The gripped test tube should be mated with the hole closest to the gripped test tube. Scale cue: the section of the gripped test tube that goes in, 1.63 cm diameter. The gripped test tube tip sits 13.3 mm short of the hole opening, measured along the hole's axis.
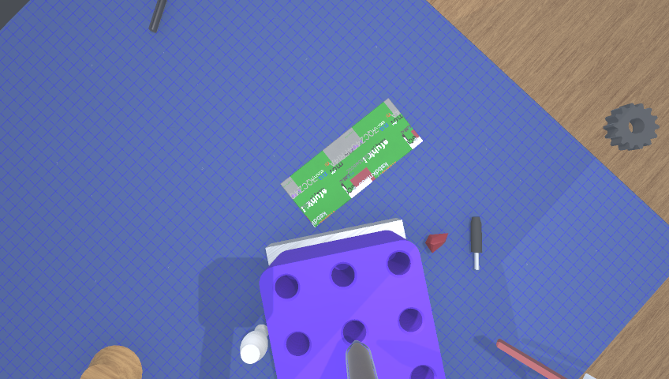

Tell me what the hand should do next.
It's lined up and straight, so push it straight in.
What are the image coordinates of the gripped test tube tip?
(356, 343)
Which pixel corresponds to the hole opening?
(354, 333)
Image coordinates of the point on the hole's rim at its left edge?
(343, 335)
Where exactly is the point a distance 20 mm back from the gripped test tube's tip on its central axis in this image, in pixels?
(359, 360)
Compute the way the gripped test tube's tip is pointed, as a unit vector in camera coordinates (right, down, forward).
[-0.02, 0.02, 1.00]
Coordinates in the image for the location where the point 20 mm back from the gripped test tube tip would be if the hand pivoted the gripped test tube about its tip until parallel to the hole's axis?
(359, 360)
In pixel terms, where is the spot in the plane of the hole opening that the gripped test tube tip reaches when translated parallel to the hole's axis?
(354, 333)
